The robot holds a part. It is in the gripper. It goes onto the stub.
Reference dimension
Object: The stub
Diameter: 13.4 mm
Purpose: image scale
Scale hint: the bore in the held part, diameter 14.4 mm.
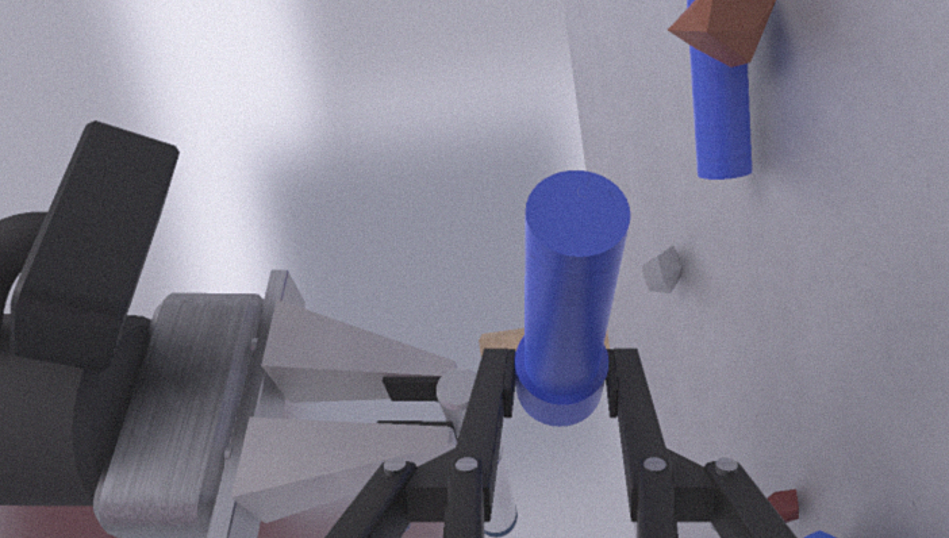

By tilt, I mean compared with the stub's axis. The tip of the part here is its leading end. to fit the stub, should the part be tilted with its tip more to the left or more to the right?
right
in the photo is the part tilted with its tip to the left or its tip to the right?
left
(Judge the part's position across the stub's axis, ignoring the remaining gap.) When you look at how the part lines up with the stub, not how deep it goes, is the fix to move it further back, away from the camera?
Yes
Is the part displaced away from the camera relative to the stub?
No
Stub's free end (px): (458, 387)
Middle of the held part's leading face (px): (559, 384)
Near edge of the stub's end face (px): (460, 404)
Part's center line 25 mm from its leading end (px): (563, 348)
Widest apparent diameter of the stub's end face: 37 px
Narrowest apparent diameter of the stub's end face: 34 px
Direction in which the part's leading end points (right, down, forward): [-0.04, 0.53, 0.85]
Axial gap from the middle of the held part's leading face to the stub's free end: 2.0 mm
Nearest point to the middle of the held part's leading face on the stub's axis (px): (457, 384)
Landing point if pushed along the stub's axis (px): (559, 387)
